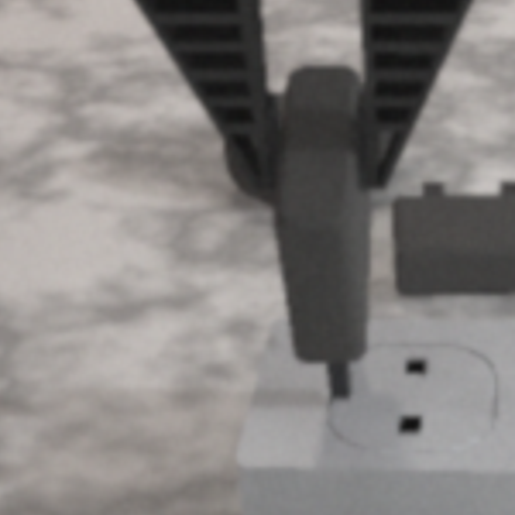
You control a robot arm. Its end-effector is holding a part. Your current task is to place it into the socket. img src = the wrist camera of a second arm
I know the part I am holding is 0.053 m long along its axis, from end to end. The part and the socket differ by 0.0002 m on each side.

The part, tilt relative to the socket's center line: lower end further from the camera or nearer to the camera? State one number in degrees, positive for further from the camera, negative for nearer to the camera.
15
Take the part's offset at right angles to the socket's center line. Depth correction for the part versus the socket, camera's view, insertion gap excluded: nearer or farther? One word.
nearer
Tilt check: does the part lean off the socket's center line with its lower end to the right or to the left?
right
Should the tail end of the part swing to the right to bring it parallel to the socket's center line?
yes
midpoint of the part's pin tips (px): (343, 351)
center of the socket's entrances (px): (413, 394)
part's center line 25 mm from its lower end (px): (332, 258)
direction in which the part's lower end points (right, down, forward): [0.01, 0.63, 0.77]
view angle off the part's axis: 45°
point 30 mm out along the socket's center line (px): (411, 259)
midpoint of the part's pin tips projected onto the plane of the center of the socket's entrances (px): (344, 372)
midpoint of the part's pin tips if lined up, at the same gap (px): (413, 373)
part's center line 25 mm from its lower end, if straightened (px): (338, 239)
